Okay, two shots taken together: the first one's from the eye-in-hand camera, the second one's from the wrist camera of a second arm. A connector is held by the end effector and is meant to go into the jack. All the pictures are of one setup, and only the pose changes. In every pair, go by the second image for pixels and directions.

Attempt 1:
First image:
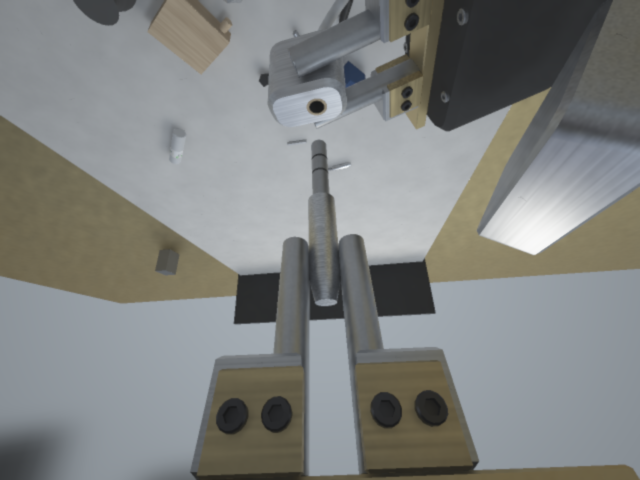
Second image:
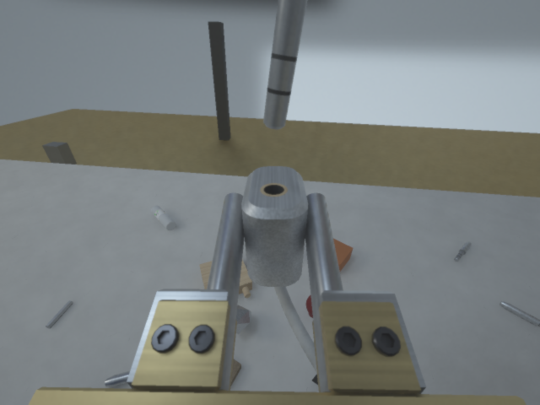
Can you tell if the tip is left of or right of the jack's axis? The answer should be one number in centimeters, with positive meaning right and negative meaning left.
0.00
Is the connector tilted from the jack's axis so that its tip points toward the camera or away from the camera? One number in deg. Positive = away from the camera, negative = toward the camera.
+2

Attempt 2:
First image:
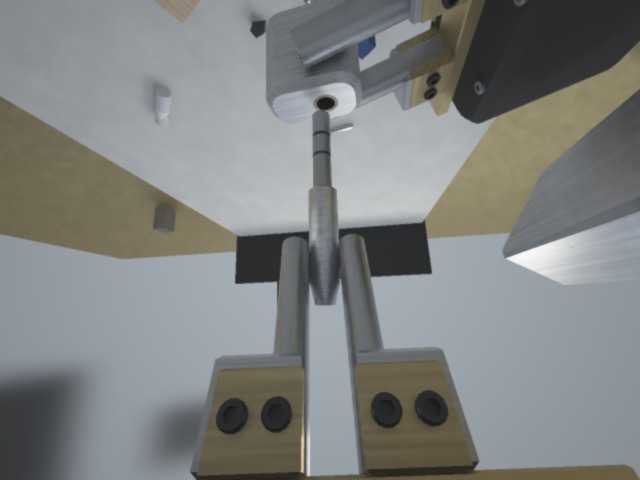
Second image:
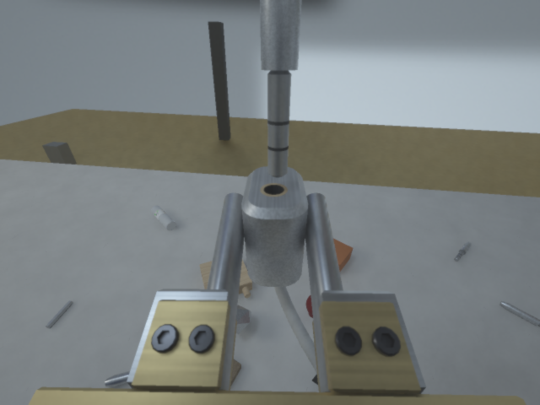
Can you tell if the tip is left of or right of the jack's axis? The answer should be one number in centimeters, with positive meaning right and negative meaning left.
+0.12
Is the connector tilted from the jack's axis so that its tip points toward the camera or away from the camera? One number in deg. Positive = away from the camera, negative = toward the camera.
-1

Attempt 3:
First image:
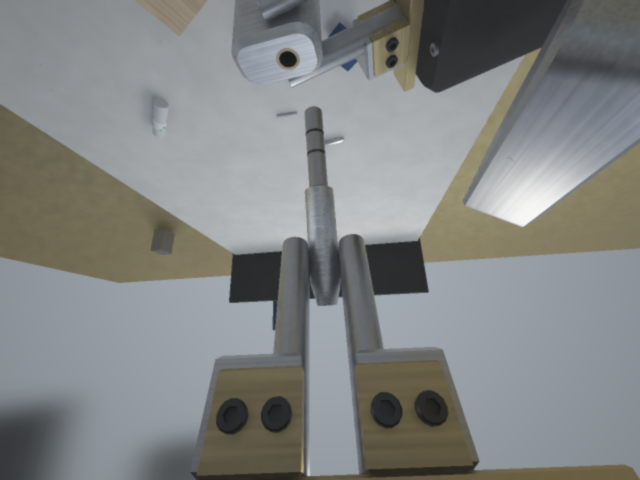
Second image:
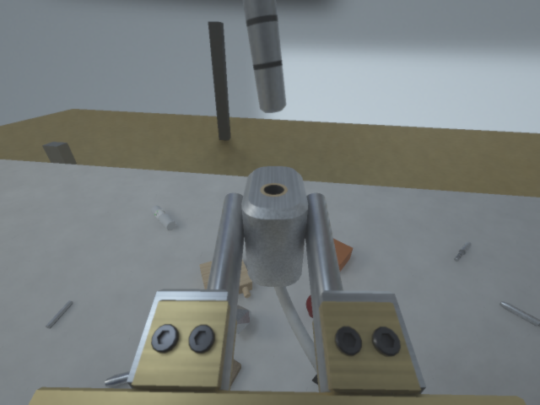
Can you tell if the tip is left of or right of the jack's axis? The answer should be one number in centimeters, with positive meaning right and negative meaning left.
-0.01
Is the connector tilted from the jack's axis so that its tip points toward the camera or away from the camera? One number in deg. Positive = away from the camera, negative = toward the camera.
0

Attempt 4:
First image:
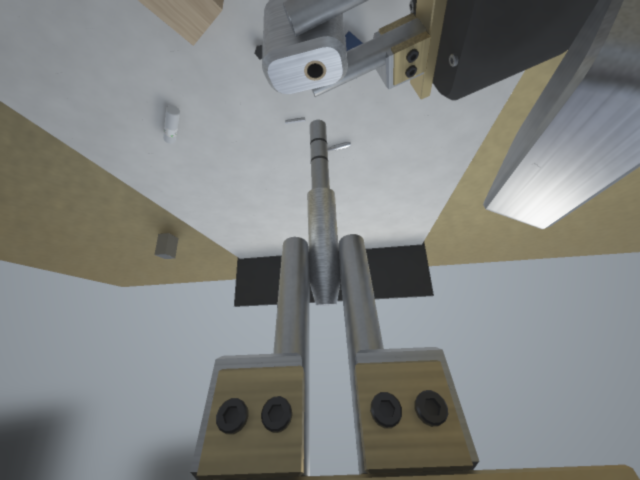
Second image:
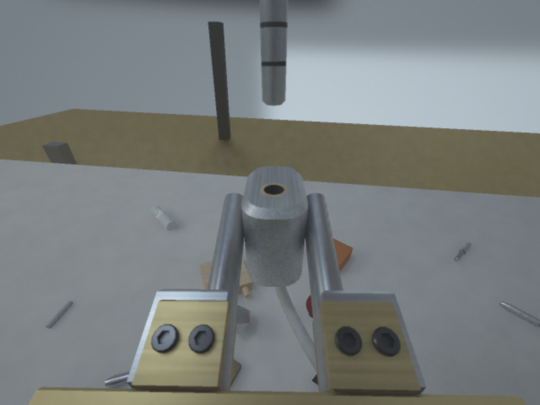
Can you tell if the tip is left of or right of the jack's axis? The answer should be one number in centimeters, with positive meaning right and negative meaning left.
0.00
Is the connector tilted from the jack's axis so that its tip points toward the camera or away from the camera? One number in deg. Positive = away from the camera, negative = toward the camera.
0

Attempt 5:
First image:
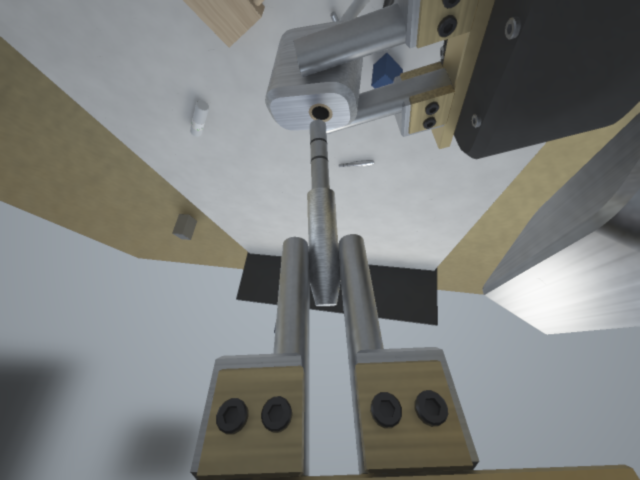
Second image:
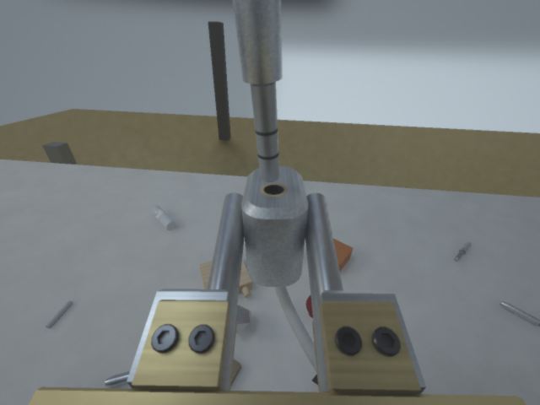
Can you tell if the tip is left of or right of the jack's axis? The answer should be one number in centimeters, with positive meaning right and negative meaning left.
-0.12
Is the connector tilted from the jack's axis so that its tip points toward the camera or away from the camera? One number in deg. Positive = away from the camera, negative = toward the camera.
+10
